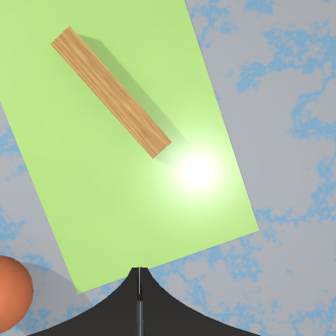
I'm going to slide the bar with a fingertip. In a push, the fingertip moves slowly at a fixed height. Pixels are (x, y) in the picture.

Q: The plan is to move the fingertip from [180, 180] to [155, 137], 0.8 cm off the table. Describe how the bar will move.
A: It slides along with almost no turn.
